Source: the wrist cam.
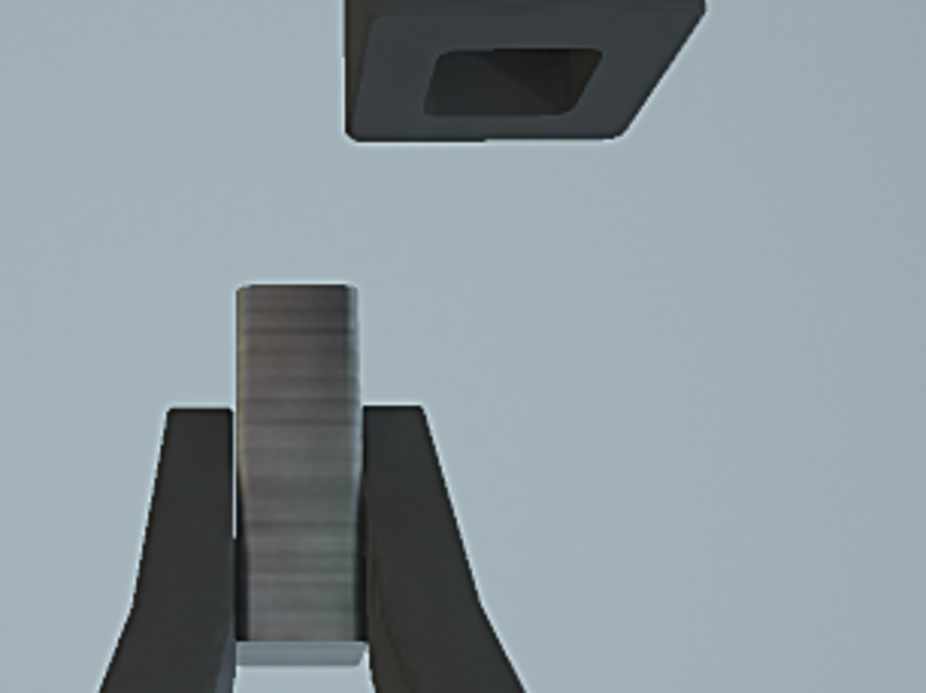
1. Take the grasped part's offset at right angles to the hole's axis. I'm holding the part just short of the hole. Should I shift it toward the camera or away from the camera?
I should shift it toward the camera.

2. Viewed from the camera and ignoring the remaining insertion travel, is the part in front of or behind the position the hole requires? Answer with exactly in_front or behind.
behind

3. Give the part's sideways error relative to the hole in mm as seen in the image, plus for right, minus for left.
-16.8 mm

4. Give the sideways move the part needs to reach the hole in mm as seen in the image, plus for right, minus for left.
+16.8 mm

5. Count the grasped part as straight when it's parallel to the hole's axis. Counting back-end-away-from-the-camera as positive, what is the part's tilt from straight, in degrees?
-10.4 degrees
